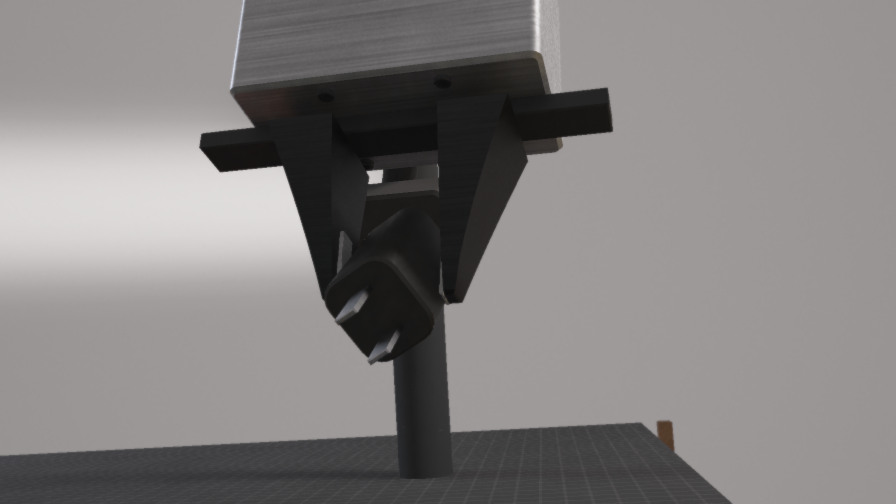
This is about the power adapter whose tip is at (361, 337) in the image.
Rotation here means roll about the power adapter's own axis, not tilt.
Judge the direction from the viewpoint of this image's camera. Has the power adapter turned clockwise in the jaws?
No
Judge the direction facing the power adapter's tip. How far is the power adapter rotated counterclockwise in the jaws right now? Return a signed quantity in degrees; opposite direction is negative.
30
